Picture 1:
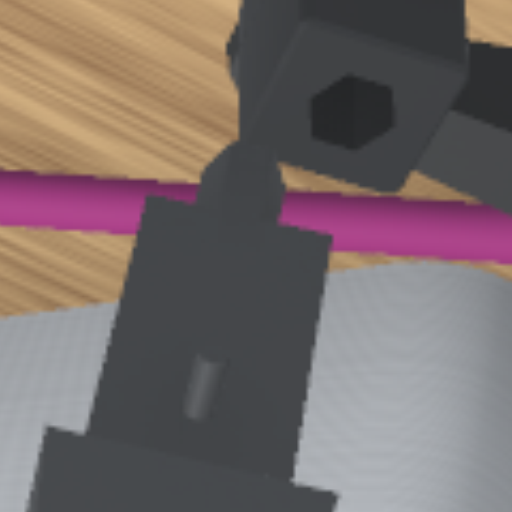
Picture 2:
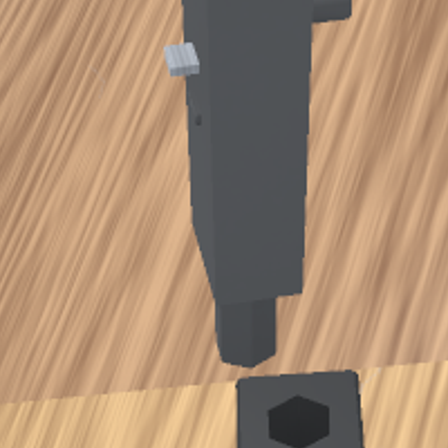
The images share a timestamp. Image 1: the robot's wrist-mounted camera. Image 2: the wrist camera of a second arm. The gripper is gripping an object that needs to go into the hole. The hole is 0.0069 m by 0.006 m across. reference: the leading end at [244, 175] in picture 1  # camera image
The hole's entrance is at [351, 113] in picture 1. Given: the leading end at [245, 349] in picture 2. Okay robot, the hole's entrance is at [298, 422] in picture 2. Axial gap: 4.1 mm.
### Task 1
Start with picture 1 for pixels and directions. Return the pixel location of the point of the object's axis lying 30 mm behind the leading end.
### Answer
[190, 428]

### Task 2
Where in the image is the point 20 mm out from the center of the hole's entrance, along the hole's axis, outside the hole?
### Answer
[357, 298]

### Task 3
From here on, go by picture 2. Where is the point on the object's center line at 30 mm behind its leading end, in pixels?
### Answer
[243, 55]

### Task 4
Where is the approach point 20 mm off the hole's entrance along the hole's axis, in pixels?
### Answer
[291, 273]

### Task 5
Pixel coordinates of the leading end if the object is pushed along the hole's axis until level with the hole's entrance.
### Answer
[248, 376]

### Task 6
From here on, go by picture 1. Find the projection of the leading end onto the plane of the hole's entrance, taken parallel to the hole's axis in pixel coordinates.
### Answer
[245, 139]

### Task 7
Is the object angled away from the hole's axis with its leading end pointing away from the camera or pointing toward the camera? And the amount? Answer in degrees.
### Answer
Away, 7°

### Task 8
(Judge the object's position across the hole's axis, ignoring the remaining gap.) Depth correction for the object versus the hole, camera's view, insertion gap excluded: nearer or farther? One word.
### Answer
nearer

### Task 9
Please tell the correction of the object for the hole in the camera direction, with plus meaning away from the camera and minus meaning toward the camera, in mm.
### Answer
-1.7 mm

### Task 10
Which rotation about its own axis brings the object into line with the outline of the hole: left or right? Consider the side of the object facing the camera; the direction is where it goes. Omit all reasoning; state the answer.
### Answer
Right

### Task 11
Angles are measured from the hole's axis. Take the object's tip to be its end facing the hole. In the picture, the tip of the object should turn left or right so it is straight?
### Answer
left

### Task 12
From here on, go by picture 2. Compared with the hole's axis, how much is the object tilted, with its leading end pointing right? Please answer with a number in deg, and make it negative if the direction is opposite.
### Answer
-4

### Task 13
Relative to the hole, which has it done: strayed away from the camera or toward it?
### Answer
away

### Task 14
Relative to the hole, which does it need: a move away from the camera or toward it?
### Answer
toward
